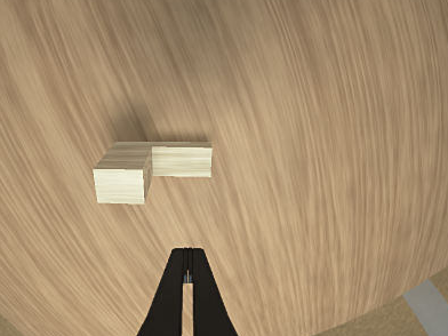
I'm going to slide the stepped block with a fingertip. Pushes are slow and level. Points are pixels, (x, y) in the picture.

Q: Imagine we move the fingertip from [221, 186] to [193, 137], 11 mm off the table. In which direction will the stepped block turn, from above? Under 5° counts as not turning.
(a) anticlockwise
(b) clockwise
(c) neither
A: a
